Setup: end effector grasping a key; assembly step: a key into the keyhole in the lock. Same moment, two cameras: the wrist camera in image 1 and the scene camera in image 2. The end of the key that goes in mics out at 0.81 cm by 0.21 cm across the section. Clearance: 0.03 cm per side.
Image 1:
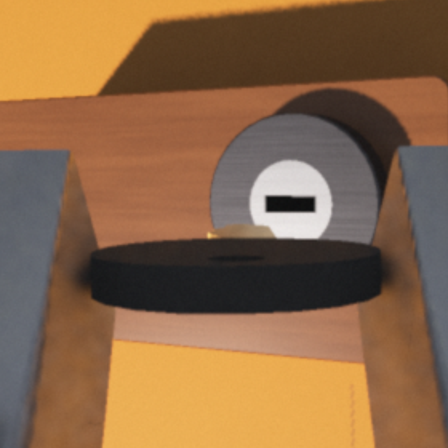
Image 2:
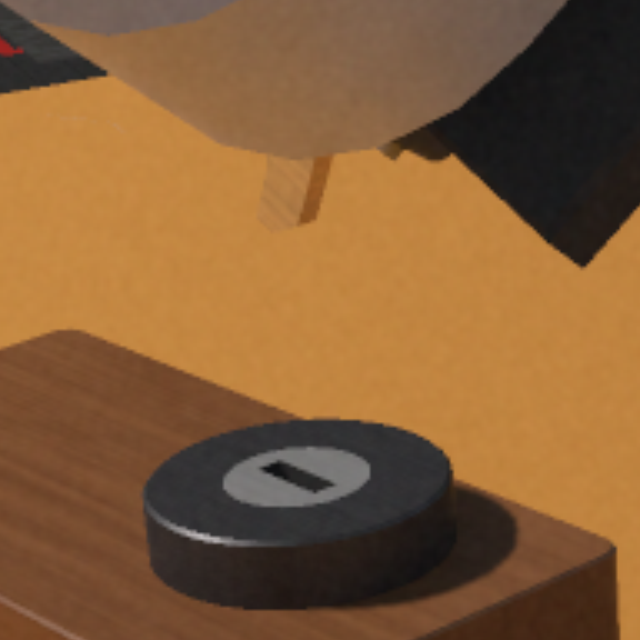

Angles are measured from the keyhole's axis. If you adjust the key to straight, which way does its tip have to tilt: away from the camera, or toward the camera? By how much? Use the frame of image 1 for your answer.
Toward the camera, 25.4 degrees

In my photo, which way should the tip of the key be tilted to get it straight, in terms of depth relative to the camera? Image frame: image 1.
Toward the camera

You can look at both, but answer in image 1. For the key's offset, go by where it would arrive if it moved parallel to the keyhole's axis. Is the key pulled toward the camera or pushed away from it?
pulled

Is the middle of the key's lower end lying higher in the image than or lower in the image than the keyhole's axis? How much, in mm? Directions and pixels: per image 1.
lower, 3 mm

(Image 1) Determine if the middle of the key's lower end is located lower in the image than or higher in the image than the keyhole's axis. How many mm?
lower, 3 mm
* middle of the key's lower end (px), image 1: (236, 232)
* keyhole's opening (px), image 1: (290, 204)
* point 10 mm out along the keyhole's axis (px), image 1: (265, 207)
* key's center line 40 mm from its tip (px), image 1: (236, 271)
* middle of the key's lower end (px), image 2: (273, 222)
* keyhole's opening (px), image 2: (297, 477)
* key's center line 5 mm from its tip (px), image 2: (284, 178)
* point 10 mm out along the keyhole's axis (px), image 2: (287, 379)
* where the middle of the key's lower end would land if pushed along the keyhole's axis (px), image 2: (298, 492)
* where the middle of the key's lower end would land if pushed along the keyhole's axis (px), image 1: (308, 218)
